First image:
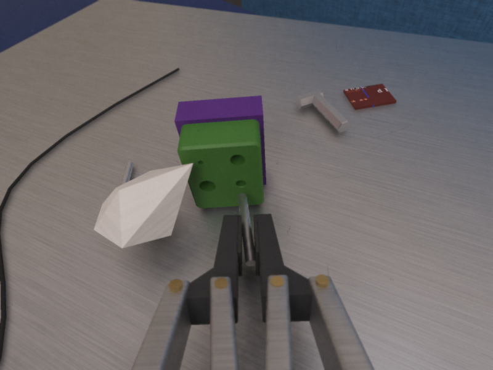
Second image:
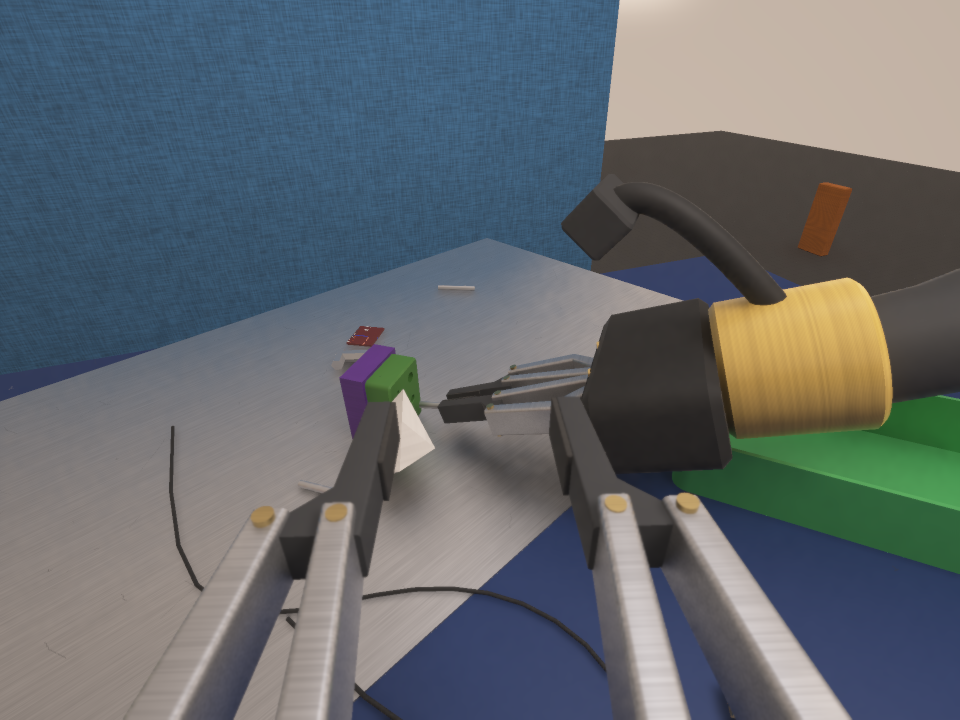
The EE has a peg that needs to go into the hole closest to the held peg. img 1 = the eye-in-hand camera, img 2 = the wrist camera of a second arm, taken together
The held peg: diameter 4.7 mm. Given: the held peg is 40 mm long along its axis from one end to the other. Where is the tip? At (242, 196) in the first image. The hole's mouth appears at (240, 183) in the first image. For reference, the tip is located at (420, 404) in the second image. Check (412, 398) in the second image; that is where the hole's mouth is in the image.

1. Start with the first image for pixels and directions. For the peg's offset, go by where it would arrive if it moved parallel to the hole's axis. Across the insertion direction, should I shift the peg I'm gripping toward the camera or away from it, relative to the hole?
I should shift it toward the camera.
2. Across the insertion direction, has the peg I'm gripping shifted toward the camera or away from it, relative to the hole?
It has shifted away from the camera.
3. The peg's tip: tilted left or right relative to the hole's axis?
left
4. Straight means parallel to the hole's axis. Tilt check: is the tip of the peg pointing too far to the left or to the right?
left
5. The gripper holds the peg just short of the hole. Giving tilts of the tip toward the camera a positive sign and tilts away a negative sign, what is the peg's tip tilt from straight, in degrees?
-6°
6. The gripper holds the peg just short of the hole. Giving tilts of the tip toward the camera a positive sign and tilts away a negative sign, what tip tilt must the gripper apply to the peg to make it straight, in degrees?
+6°
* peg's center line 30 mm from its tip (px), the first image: (248, 244)
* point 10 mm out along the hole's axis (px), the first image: (241, 199)
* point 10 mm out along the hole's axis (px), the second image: (426, 401)
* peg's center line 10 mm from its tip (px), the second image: (434, 405)
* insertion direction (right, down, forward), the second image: [-0.94, -0.16, 0.29]
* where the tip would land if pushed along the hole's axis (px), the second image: (413, 403)
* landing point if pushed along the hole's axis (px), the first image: (242, 189)
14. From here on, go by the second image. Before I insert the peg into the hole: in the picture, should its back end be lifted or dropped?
Dropped
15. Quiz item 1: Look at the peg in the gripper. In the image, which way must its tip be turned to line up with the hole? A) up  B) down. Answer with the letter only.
A
